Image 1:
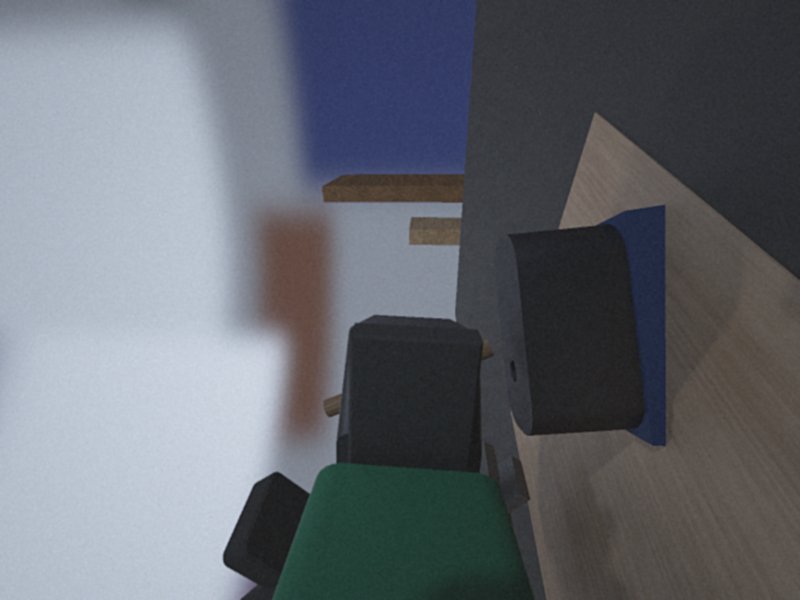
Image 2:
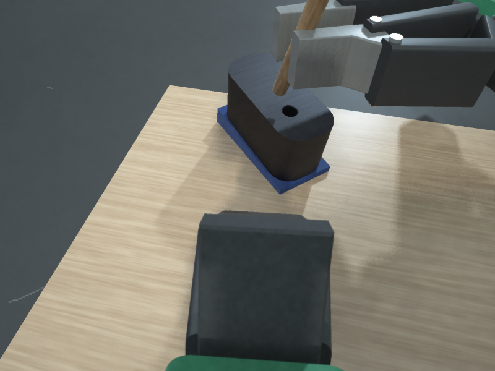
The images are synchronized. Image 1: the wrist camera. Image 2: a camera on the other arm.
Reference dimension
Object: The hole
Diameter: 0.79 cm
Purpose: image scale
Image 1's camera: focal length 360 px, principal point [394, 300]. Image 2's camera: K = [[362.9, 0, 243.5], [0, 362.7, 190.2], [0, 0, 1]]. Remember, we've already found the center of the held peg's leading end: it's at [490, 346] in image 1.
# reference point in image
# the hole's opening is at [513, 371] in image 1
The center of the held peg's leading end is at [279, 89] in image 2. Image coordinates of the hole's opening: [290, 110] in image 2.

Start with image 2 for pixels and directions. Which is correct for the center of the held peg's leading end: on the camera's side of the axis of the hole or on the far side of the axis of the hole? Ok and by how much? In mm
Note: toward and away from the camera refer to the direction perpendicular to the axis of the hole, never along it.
5.9 mm to the far side
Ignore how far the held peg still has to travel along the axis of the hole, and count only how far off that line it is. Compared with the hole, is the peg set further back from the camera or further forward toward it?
Further back
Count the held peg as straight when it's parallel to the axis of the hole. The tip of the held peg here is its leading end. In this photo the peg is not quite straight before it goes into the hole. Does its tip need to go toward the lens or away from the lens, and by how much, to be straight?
Toward the lens, 15°
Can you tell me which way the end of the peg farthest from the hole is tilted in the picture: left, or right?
Right
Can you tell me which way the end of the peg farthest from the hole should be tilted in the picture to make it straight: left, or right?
Left
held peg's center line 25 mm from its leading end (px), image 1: [427, 370]
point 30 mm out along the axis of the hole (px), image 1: [431, 377]
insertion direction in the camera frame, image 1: [0.99, -0.09, -0.07]
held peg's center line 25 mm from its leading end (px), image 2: [292, 58]
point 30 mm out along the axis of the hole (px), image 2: [301, 61]
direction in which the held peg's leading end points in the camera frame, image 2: [-0.15, 0.29, 0.94]
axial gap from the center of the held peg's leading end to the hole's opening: 7.3 mm
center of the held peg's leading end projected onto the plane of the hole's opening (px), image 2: [277, 100]
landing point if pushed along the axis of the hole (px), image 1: [509, 345]
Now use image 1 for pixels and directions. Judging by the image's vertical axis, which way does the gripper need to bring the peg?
Down
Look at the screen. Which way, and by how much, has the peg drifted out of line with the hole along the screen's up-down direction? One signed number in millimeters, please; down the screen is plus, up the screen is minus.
-9.4 mm
